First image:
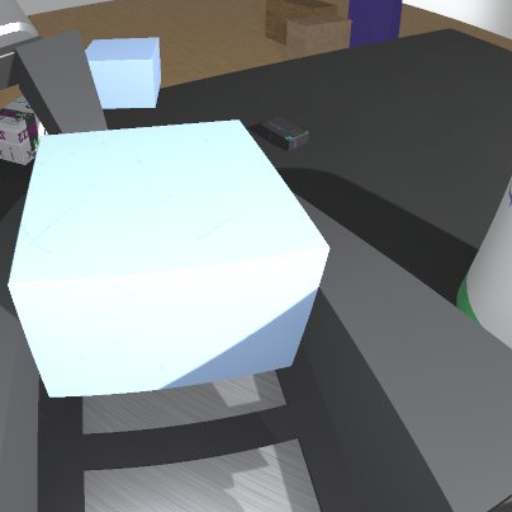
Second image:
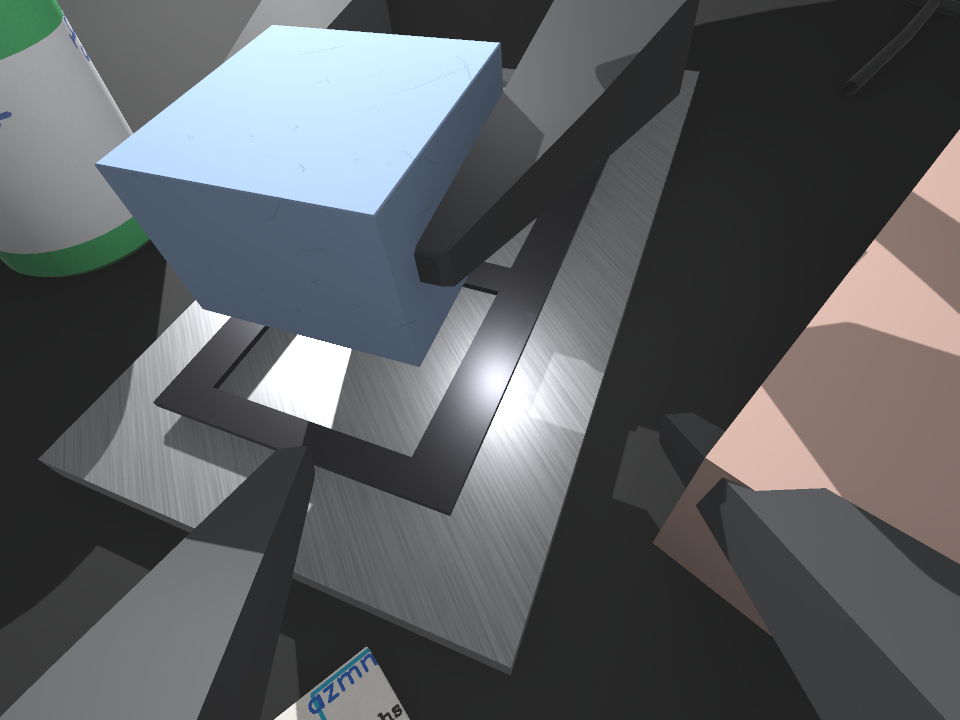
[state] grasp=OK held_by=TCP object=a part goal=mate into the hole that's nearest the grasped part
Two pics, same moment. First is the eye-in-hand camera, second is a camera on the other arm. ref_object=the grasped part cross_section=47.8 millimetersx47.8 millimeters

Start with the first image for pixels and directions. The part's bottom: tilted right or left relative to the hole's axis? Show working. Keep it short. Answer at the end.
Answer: Bottom at (157, 300)
30 mm back along its center line: (155, 193)
If it were straight, that would be at (151, 198)
The difference has a component of 4.3 px right
At about 5.35 px/mm, that's 4.3 / 5.35 = 0.8 mm
Its back end leans asin(0.8 / 30) = 2° that way, so its bottom points left
Answer: Left
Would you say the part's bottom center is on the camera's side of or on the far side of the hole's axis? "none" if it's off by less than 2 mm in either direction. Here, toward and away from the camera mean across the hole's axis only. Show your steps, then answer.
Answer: The first image: bottom at (157, 300), hole at (173, 342)
The second image: bottom at (364, 252), hole at (364, 336)
Let g be the gap along the axis, d the offset away from the first image's camera, and s the offset to the right in the first image
s ≈ -3.4 mm
In the first image it looks 9.9 mm out along the axis: 0.55 g + 0.84 d + 0.02 s = 9.9
In the second image it looks 16.9 mm out along the axis: 0.68 g - 0.49 d + 0.54 s = 16.9
Solving: g = 24.5 mm, d = -4.2 mm
Answer: Camera's side
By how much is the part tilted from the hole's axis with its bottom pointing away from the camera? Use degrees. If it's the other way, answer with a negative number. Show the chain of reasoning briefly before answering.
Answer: If it were straight, the part would be seen about 39° from end-on
It's seen about 42° from end-on
Its back end leans 42 - 39 = 3° away from the camera, so its bottom points towards the camera
Answer: -3
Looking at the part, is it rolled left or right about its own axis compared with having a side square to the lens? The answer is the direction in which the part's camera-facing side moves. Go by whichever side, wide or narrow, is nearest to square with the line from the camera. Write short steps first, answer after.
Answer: Across its bottom, its midline runs from (54, 308) to (257, 286)
Square to the camera, that would run from (55, 300) to (260, 294)
So it's rolled about 7° right
Answer: Right
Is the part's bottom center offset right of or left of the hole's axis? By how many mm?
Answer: 3.4 mm left
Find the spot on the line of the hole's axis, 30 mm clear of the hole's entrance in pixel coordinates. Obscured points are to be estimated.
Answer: (171, 270)
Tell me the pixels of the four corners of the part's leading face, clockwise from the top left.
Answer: (59, 243), (230, 226), (291, 366), (49, 397)
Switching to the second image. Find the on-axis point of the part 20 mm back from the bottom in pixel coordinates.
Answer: (335, 168)
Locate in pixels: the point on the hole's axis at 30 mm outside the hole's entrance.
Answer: (332, 238)
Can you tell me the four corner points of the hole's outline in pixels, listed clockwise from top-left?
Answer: (329, 249), (498, 291), (411, 457), (212, 387)
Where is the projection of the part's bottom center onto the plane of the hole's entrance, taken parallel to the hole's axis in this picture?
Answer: (385, 329)
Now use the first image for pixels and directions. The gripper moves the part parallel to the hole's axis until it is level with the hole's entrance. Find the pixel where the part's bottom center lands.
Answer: (161, 355)
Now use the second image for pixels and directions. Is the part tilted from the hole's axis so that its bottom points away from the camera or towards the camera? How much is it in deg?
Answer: 1° away
